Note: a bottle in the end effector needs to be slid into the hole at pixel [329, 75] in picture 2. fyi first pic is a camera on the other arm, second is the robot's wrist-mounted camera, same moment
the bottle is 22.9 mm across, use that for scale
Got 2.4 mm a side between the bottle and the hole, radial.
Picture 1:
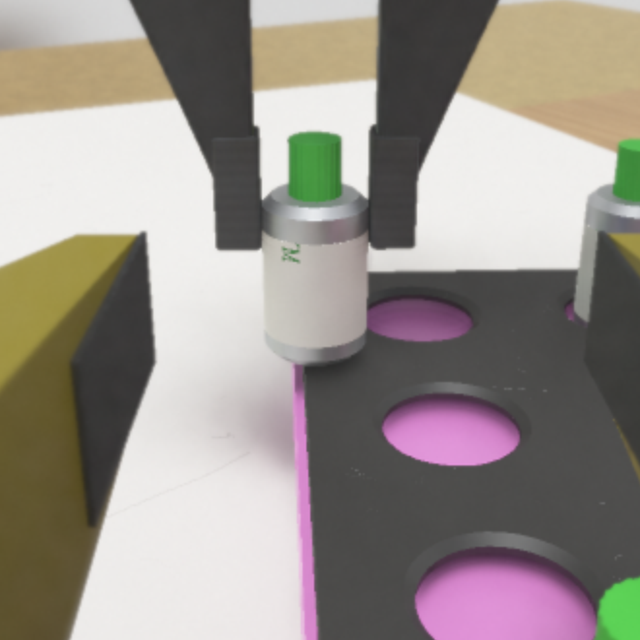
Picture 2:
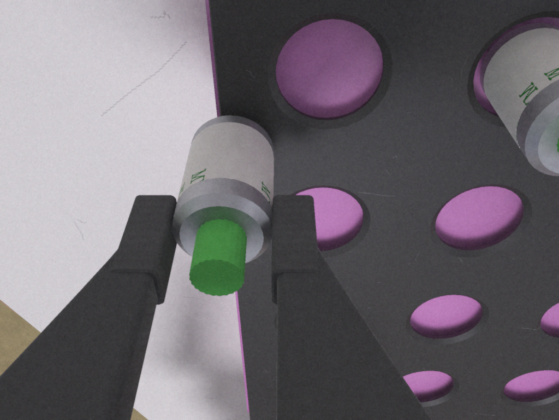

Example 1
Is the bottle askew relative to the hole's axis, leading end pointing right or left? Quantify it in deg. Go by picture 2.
0°

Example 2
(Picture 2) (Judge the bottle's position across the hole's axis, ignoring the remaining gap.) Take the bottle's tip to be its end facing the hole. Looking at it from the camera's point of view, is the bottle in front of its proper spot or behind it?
behind

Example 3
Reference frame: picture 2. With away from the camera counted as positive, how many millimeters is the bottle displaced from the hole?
20.8 mm

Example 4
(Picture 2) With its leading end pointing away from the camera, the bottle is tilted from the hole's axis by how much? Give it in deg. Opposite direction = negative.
0
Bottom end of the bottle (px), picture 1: (315, 346)
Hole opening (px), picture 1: (417, 312)
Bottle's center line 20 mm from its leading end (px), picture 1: (315, 264)
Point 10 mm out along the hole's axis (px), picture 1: (419, 274)
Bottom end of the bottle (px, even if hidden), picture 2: (233, 147)
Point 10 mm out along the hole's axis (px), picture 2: (333, 94)
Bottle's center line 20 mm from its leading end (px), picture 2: (227, 192)
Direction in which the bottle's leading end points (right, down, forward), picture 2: [0.00, -0.65, 0.76]
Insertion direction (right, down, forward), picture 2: [0.00, -0.65, 0.76]
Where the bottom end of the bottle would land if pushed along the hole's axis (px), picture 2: (233, 144)
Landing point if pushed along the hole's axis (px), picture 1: (315, 352)

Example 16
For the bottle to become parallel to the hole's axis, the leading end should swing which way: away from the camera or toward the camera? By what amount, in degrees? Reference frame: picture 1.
0°
